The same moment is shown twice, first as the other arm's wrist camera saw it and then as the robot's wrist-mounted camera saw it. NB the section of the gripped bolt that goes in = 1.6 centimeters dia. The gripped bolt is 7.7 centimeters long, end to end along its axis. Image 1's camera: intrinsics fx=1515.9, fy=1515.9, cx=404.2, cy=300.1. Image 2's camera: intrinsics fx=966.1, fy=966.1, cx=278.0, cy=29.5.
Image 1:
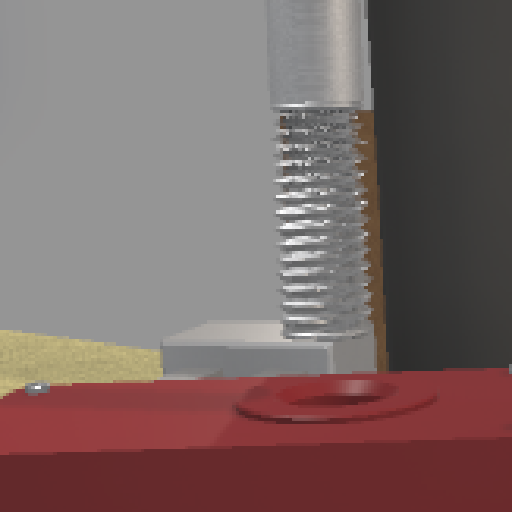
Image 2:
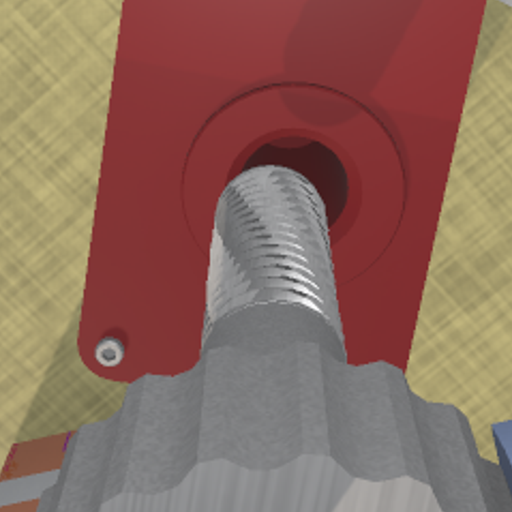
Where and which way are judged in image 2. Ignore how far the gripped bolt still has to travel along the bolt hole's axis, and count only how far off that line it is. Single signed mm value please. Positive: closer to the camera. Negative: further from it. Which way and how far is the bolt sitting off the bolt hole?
1
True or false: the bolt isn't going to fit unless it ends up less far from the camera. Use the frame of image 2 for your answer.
False
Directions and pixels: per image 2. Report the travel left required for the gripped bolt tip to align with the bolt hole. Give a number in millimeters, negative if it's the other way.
-4
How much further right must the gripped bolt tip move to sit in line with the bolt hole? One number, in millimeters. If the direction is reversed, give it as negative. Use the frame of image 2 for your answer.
4
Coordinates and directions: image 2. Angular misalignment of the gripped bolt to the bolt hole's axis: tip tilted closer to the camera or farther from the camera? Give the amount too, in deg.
1° closer
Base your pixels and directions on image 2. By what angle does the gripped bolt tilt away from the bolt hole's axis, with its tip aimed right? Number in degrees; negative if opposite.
-1
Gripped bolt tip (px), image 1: [326, 334]
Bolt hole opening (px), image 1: [336, 393]
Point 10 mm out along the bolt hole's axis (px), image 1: [333, 335]
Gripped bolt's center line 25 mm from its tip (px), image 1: [320, 185]
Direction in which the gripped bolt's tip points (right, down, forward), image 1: [0.03, 0.99, 0.13]
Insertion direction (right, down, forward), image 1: [0.05, 0.99, 0.15]
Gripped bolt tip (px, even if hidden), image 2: [270, 213]
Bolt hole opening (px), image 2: [293, 193]
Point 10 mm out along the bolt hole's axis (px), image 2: [295, 220]
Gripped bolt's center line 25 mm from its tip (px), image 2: [271, 302]
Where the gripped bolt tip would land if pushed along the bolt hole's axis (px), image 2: [270, 185]
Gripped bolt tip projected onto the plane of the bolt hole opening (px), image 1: [329, 397]
